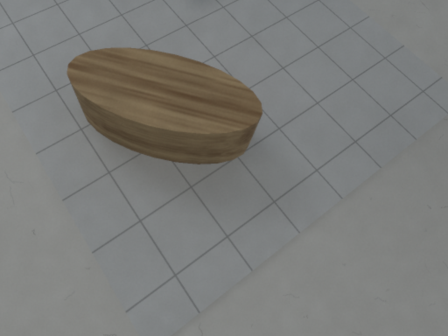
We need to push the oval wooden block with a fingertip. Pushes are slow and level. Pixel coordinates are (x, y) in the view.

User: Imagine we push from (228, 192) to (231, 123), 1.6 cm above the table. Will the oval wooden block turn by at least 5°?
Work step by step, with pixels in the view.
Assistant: In the view, it goes mostly up.
The center of mass is at (164, 107).
The push's line passes right of the center of mass.
Pushing up, right of the center of mass, turns it counterclockwise.
Answer: Yes
